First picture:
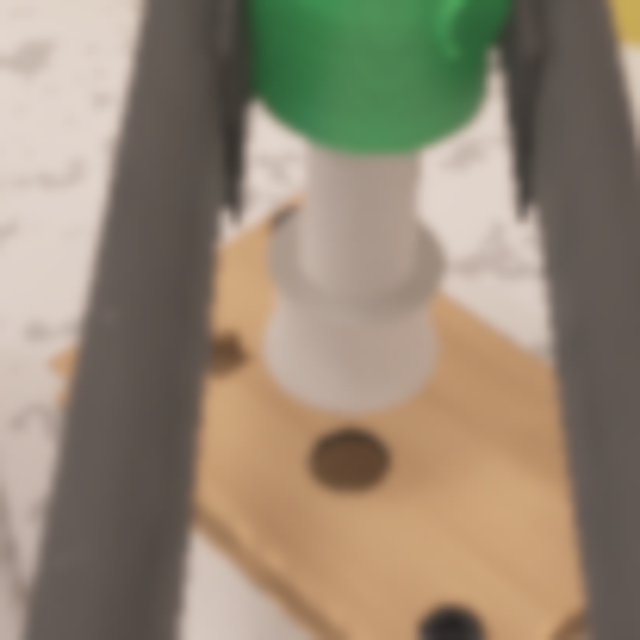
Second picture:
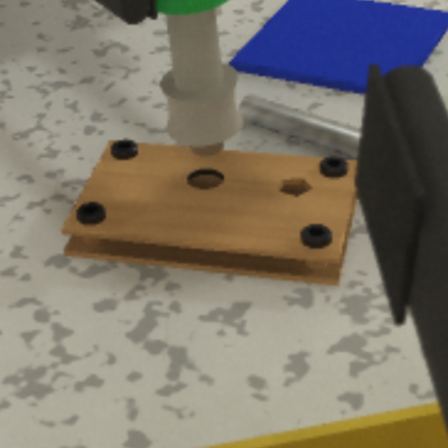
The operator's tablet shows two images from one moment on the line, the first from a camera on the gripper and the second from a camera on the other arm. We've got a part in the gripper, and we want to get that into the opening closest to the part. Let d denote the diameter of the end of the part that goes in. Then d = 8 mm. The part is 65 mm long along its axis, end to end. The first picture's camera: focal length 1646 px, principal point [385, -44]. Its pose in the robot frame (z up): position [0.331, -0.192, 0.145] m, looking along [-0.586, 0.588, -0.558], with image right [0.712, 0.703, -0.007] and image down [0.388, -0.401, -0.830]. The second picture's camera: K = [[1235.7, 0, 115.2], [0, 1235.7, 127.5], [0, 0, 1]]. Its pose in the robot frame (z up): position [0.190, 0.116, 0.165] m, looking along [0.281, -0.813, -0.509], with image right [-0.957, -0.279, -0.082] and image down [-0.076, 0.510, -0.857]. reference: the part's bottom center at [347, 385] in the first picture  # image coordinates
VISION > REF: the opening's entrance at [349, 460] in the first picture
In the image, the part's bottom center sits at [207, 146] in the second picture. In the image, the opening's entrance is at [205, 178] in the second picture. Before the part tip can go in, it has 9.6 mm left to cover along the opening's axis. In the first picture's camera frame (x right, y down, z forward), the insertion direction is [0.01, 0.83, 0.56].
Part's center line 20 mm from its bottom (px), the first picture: [358, 239]
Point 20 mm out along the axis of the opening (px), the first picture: [345, 323]
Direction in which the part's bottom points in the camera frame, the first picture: [-0.06, 0.83, 0.56]
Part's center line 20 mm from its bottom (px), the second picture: [197, 70]
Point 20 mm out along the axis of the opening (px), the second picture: [201, 103]
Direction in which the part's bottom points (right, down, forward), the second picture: [0.14, 0.83, 0.53]
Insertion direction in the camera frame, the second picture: [0.08, 0.86, 0.51]
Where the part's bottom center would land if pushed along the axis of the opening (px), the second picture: [209, 181]
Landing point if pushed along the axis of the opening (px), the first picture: [349, 448]
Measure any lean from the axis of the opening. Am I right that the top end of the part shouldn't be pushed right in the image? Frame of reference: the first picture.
Yes
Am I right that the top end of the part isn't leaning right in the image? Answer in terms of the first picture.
No
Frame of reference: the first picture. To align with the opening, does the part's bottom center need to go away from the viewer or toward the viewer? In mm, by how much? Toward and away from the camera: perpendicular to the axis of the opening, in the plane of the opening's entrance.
1.6 mm toward
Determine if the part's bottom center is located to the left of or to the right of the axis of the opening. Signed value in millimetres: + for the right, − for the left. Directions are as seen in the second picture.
+0.8
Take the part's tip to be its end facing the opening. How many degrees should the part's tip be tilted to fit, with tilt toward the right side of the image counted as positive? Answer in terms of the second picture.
-3°
